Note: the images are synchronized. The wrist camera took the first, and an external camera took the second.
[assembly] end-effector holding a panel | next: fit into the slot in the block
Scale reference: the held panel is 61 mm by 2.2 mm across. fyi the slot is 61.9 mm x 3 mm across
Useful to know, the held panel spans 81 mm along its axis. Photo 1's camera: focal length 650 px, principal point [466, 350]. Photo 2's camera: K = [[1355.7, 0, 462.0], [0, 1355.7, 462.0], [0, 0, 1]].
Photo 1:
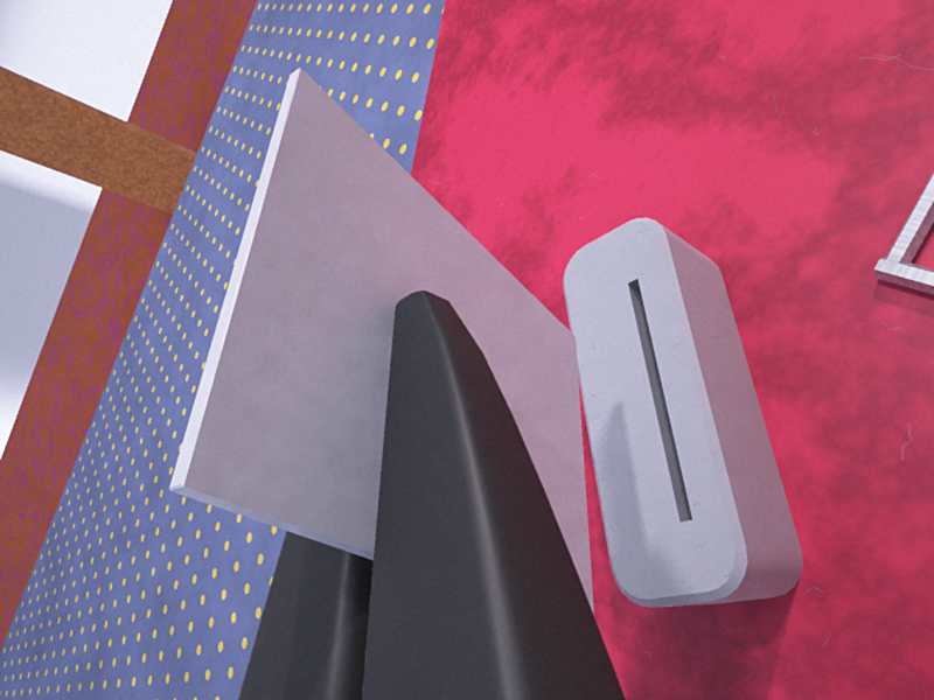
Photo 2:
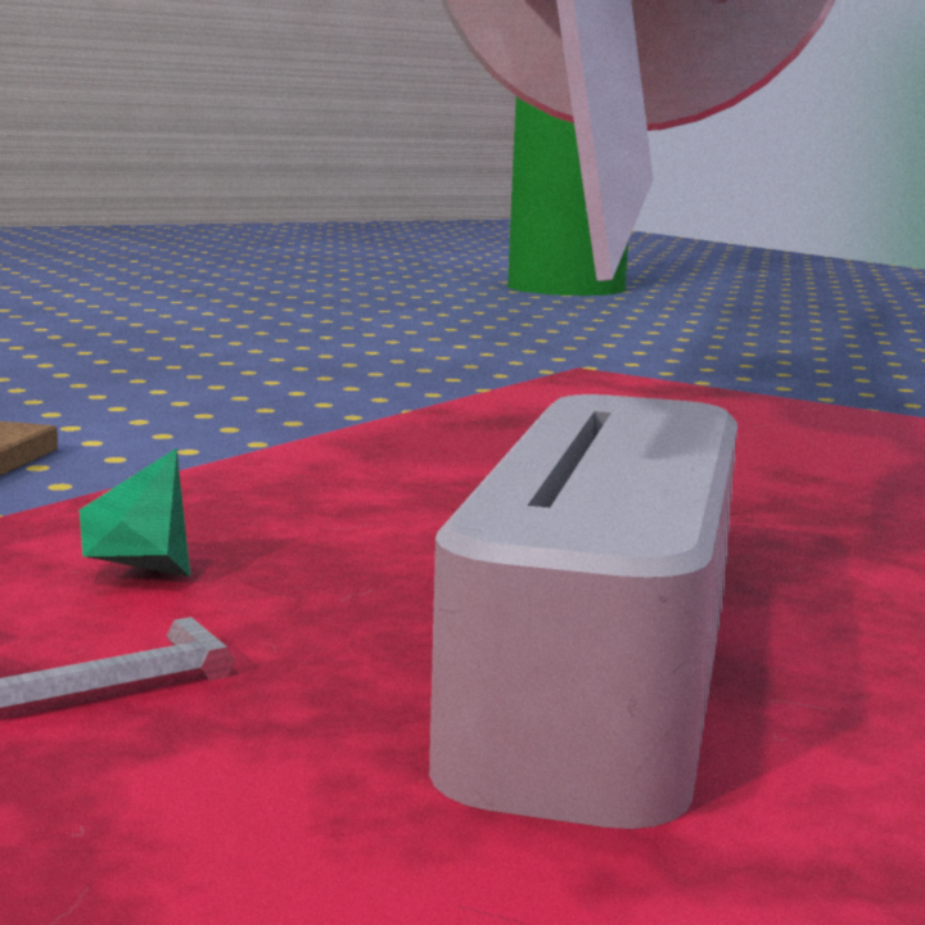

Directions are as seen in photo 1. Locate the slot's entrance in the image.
[657, 391]
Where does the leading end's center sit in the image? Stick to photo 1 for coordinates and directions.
[579, 466]
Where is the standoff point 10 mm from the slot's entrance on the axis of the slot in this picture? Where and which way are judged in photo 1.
[635, 383]
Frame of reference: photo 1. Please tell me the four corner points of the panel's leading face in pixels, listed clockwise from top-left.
[567, 341], [576, 339], [595, 628], [584, 629]
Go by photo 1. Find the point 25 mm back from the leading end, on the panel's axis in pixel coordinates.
[511, 419]
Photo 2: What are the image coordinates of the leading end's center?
[628, 225]
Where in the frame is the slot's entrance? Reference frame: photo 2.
[575, 452]
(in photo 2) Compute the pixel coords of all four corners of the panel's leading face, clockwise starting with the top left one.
[641, 183], [653, 181], [612, 278], [597, 280]
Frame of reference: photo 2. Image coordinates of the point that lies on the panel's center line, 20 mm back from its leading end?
[611, 97]
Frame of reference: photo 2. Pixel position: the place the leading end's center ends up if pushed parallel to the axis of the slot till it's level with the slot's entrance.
[617, 424]
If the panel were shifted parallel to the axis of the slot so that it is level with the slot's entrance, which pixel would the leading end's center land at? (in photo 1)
[662, 482]
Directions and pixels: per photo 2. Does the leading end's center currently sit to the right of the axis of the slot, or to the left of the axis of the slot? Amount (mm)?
6.3 mm right
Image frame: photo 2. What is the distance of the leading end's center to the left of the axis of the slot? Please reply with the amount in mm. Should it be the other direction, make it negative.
-6.3
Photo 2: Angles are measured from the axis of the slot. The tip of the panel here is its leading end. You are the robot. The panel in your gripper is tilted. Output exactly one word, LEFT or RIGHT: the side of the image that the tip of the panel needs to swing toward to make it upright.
LEFT
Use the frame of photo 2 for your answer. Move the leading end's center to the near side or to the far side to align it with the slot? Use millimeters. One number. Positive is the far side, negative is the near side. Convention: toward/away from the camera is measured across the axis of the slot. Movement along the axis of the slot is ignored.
-20.9
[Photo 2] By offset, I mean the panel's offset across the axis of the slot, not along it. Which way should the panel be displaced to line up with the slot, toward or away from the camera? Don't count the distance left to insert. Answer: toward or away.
toward
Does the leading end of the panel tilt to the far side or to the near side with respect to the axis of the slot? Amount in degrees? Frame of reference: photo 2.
9.5° to the far side
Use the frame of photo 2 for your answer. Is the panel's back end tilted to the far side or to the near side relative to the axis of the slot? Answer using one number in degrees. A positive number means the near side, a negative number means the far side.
9.5
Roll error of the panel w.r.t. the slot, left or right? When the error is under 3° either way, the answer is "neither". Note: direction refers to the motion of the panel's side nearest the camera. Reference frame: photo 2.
neither
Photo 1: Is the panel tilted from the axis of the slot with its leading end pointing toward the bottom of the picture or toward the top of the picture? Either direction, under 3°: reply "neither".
down
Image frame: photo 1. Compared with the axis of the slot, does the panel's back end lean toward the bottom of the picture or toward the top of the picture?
up
